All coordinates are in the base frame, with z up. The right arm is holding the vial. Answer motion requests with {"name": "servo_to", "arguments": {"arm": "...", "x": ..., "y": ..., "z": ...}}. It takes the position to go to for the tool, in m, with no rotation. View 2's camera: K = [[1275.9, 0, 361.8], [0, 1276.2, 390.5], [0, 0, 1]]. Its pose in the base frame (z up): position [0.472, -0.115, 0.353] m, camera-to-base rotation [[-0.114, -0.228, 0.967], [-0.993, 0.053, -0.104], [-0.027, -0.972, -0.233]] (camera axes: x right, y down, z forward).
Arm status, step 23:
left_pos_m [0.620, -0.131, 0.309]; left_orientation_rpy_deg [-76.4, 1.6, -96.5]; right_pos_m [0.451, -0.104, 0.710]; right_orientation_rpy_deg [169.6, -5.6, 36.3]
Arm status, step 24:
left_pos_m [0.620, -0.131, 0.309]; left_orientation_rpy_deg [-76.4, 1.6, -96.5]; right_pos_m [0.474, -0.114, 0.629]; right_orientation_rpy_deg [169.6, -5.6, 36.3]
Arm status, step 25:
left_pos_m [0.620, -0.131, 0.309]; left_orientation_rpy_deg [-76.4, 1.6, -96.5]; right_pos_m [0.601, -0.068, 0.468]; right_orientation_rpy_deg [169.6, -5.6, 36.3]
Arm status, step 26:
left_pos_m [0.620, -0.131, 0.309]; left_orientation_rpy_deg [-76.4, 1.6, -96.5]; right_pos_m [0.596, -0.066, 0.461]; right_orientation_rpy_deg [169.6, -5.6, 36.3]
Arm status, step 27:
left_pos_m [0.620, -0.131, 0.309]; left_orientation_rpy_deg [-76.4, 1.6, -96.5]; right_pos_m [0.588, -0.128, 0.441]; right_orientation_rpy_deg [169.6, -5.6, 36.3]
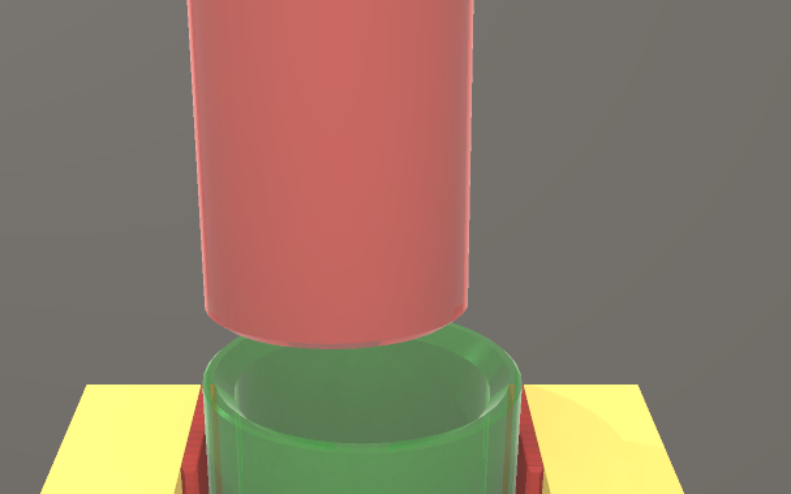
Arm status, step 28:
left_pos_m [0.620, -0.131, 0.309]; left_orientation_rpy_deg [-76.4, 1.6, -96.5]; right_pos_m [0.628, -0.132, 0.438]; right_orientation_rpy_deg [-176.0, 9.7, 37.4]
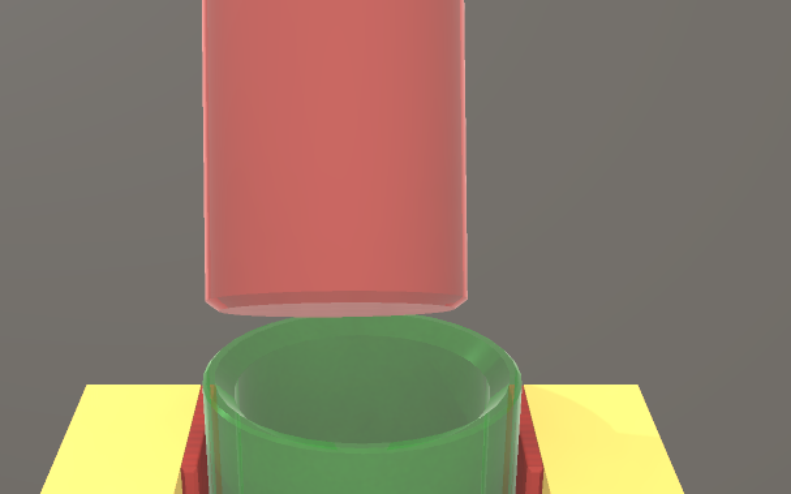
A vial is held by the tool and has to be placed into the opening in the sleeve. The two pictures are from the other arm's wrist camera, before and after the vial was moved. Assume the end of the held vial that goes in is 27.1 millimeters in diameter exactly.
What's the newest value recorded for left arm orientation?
[-76.4, 1.6, -96.5]
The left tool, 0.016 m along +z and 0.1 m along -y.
{"name": "servo_to", "arguments": {"arm": "left", "x": 0.620, "y": -0.231, "z": 0.325}}
